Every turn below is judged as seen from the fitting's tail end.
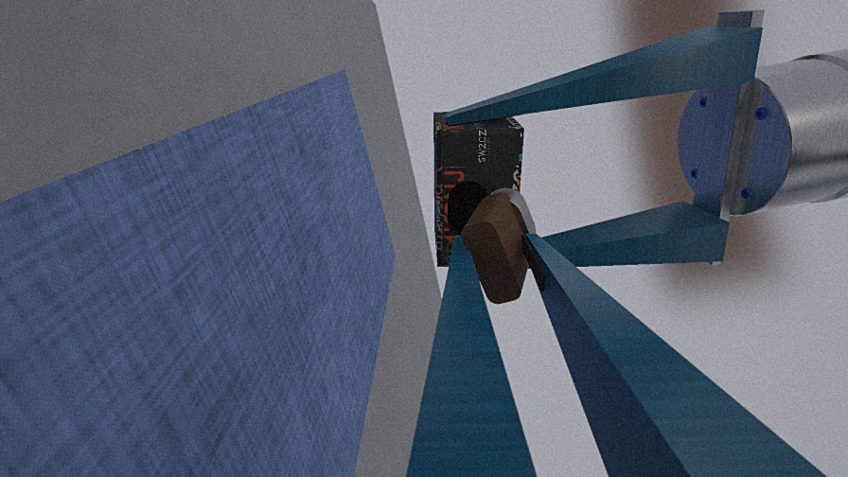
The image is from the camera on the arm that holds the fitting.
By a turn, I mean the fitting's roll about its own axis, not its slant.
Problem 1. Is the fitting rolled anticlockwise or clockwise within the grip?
anticlockwise
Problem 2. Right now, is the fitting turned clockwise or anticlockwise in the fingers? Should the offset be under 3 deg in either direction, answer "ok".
anticlockwise
